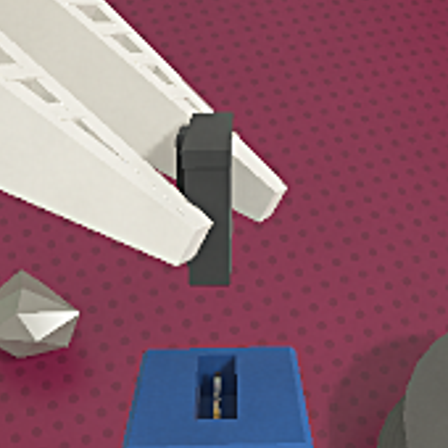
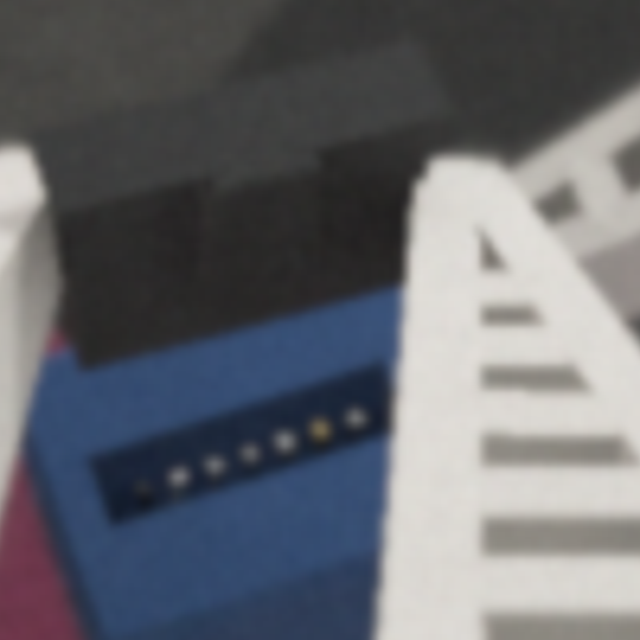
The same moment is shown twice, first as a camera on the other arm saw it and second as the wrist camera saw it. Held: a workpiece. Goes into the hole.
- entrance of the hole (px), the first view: [216, 384]
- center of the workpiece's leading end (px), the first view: [212, 256]
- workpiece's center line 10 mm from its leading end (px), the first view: [210, 181]
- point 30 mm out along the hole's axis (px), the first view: [210, 164]
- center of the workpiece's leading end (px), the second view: [235, 297]
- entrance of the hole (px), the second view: [249, 442]
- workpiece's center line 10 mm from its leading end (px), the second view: [239, 197]
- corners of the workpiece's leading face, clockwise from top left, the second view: [56, 306], [382, 222], [412, 286], [80, 376]
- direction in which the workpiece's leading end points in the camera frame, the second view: [-0.10, 0.70, 0.70]
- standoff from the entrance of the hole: 1.80 cm
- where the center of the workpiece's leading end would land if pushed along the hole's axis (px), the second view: [249, 442]
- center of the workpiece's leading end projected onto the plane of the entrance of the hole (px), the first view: [216, 384]

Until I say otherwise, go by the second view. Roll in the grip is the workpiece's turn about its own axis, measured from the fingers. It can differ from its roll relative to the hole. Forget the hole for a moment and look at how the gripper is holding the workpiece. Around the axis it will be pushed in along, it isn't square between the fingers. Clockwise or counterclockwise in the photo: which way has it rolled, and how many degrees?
counterclockwise, 23 degrees

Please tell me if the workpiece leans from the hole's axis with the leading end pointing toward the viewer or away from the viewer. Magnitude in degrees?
1° toward

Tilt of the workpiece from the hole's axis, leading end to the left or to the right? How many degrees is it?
4° left

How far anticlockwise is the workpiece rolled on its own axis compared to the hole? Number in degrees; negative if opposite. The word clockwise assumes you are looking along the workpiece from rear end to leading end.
-1

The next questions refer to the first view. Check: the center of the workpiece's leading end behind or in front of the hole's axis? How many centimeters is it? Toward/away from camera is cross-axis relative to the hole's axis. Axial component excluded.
0.00 cm
